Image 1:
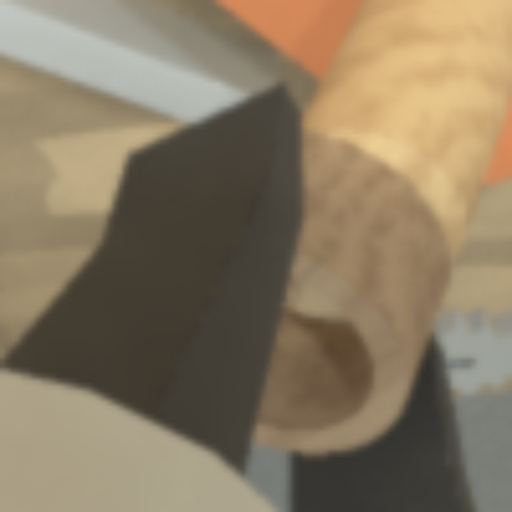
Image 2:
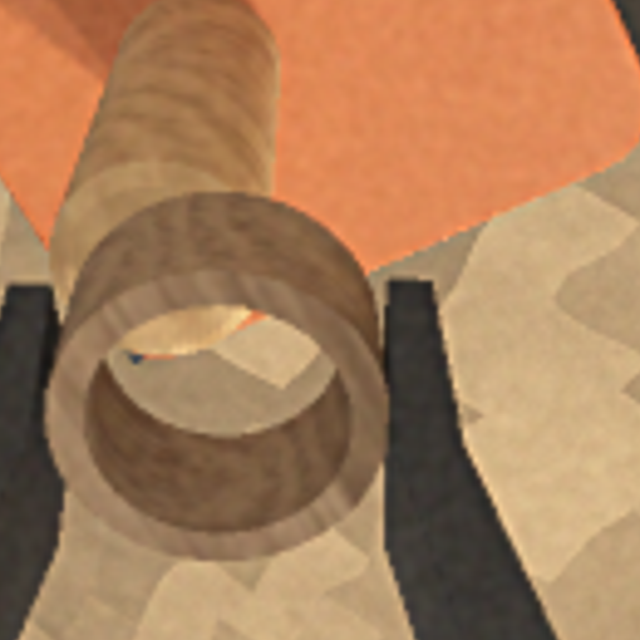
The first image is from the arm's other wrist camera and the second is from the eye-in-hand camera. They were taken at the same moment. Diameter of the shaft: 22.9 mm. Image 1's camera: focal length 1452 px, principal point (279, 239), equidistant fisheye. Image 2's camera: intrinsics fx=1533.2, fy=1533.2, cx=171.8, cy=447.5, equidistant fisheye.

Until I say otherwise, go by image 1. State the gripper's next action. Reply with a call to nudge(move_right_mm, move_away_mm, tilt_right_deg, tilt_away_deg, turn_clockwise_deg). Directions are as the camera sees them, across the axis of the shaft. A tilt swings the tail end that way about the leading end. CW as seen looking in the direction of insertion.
nudge(4.5, 6.3, 1, 2, 0)

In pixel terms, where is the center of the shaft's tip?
(365, 220)

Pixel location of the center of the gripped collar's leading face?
(312, 239)

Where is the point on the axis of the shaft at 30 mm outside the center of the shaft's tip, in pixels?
(281, 421)

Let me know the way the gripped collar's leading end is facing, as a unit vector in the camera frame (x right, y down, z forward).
[0.34, -0.66, 0.67]

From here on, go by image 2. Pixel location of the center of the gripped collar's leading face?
(222, 332)

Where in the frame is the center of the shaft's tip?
(154, 270)

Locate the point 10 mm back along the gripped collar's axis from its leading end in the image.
(219, 386)

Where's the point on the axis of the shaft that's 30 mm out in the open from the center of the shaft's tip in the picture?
(120, 427)

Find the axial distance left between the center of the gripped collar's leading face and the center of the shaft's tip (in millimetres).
11.4

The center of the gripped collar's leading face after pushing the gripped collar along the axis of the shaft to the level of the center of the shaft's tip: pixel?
(229, 278)

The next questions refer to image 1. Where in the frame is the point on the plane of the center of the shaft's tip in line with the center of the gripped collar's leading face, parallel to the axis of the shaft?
(343, 168)
